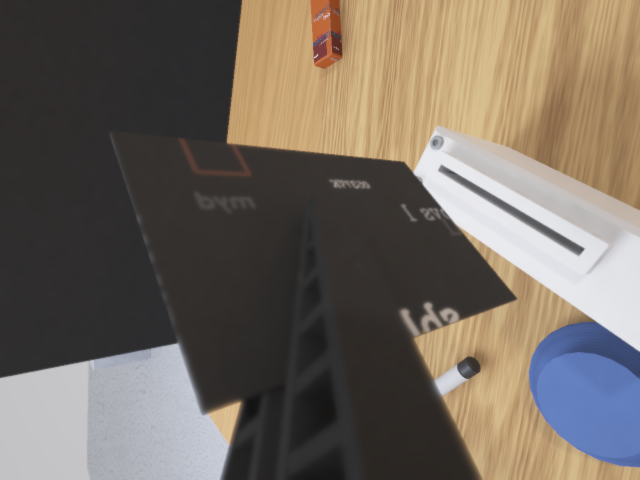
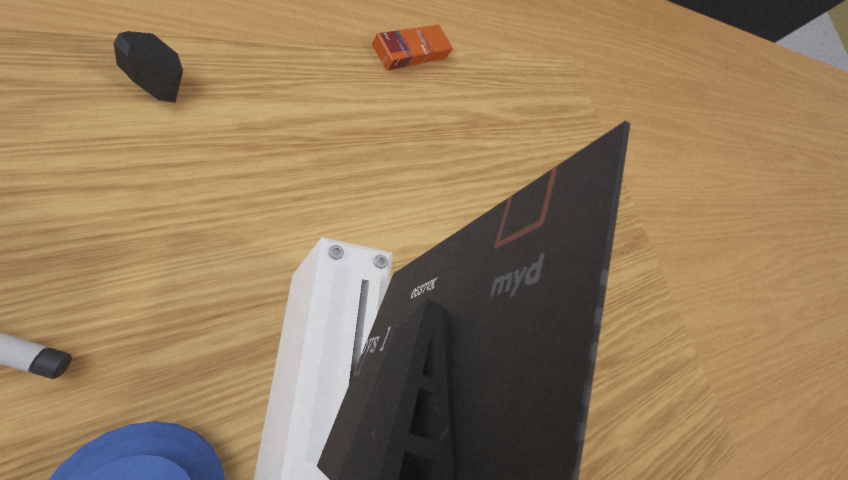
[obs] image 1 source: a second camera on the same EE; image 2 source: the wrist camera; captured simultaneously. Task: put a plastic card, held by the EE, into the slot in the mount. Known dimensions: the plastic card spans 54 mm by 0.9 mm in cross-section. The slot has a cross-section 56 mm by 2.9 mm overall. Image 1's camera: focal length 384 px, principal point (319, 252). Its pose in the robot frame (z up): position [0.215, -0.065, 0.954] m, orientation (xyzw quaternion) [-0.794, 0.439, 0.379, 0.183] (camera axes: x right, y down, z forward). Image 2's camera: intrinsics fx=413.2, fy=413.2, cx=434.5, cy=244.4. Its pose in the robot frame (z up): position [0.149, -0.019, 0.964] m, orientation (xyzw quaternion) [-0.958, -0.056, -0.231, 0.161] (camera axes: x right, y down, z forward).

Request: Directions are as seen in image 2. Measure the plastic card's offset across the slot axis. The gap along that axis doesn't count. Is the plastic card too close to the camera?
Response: Yes.
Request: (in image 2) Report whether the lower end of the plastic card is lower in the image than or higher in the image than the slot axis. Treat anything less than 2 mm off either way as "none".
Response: none
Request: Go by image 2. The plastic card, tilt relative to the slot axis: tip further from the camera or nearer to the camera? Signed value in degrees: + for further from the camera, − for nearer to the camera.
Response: +3
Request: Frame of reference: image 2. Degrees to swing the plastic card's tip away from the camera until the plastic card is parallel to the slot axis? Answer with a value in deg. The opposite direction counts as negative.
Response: -3
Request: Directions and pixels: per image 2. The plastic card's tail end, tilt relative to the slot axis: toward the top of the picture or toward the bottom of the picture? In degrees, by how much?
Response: 0 degrees
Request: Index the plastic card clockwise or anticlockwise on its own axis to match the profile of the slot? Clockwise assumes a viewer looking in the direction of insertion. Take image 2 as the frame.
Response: anticlockwise
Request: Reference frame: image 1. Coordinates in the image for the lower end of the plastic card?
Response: (454, 223)
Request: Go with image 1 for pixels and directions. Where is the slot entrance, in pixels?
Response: (501, 204)
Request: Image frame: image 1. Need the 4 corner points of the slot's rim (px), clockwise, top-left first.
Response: (441, 164), (585, 248), (578, 256), (437, 171)
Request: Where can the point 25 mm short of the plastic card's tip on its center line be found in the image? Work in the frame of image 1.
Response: (400, 227)
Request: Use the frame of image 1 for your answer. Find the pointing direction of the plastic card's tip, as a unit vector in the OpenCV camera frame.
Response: [0.77, -0.08, 0.63]
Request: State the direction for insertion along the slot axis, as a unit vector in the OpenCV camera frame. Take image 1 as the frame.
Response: [0.76, -0.04, 0.65]
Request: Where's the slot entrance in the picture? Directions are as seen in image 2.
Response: (355, 360)
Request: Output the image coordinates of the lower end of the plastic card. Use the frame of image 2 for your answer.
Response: (360, 360)
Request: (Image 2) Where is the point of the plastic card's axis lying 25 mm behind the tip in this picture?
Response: (389, 356)
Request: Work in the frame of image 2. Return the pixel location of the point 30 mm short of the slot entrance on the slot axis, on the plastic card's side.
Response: (388, 354)
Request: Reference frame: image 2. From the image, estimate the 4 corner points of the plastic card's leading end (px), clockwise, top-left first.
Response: (391, 277), (394, 278), (321, 461), (318, 460)
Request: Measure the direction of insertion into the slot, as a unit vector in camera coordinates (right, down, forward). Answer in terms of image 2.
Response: [-0.46, 0.28, 0.84]
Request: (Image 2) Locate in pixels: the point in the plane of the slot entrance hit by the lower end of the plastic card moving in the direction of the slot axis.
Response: (335, 364)
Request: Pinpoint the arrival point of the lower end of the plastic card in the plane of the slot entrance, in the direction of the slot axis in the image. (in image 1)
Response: (495, 224)
